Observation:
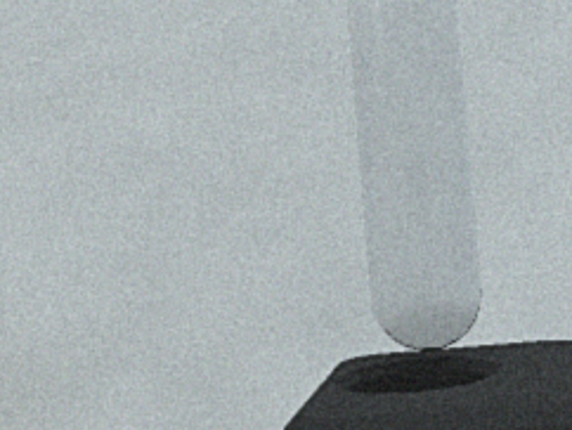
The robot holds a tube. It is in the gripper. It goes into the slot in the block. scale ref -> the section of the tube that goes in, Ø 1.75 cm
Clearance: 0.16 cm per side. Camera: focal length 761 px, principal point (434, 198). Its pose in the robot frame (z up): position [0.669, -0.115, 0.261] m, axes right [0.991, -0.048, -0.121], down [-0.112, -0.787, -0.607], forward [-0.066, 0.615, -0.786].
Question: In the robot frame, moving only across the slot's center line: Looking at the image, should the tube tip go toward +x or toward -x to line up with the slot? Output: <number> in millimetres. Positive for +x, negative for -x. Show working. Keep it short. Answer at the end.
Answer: Move to the right ≈ -2.4 mm, along [0.99, 0.04, -0.09]
Move further from the camera ≈ -9.3 mm, along [-0.10, 0.59, -0.80]
x: -2.4 × 0.99 + -9.3 × -0.1 = -1.4 mm
=> -1.4
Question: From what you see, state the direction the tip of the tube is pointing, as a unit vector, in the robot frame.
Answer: [-0.02, -0.81, -0.59]
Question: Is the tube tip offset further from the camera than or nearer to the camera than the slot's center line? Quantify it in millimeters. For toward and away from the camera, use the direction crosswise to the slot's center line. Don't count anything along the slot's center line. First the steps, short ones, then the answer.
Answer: Tip at (430, 348), slot at (416, 373)
Gap along the axis ≈ 1.8 mm
Pushed straight in, it lands at (431, 360)
Its miss has a component of 11.8 px further from the camera
Scale that way ≈ 1.27 px/mm
Offset = 11.8 / 1.27 = 9.3 mm
=> further, 9.3 mm
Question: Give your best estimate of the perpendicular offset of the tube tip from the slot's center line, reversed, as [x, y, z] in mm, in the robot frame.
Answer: [-1.4, -5.6, 7.6]
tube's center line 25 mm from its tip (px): (417, 187)
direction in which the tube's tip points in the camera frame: [0.09, 1.00, -0.03]
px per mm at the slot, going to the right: 7.1
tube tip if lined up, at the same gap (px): (415, 361)
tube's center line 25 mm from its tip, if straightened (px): (417, 187)
